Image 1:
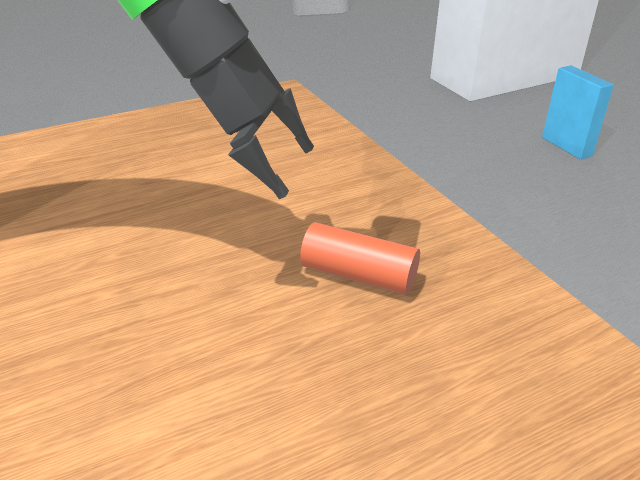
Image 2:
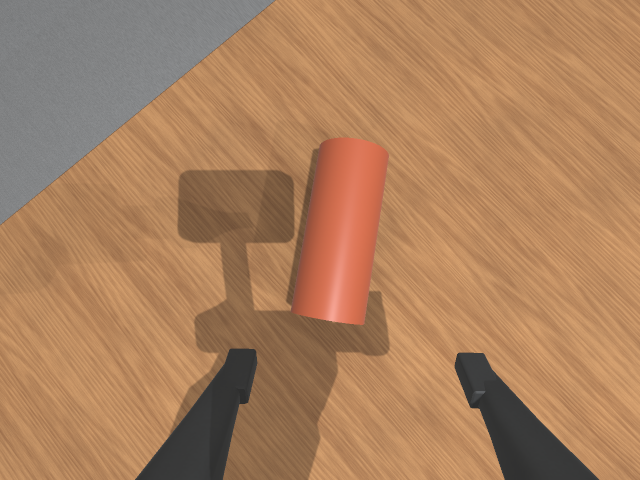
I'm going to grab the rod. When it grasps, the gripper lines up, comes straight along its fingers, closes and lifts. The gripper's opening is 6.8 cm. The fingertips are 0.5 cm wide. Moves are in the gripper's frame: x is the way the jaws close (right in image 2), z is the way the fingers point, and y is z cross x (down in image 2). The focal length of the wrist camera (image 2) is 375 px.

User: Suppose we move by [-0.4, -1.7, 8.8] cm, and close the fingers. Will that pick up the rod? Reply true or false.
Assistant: false
